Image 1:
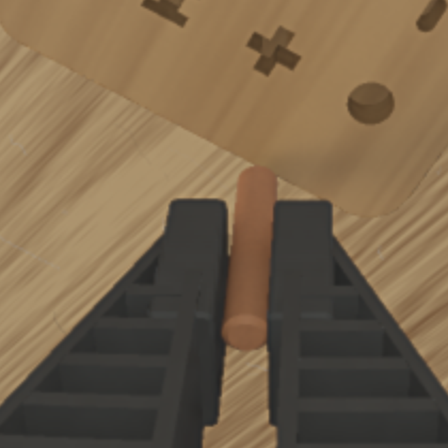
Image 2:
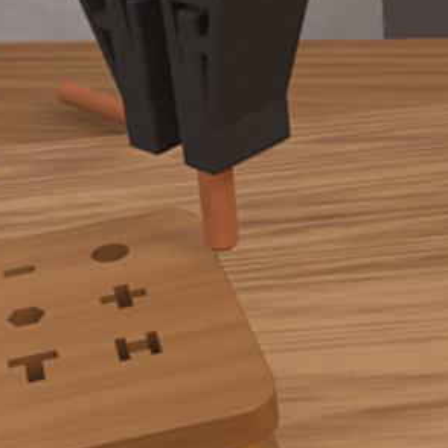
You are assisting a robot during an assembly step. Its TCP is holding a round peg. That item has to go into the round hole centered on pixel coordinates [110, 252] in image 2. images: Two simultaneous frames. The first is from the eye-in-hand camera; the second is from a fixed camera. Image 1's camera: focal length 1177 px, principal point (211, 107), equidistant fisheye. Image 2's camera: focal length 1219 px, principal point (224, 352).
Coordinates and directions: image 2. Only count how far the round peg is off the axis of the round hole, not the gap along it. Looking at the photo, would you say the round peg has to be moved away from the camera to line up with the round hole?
Yes
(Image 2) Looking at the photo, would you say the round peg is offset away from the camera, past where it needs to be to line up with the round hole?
No
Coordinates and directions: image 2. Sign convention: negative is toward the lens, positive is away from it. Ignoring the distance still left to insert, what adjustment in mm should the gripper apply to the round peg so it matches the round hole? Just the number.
6
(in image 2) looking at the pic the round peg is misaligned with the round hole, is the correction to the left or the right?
to the left
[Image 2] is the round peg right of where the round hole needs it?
yes
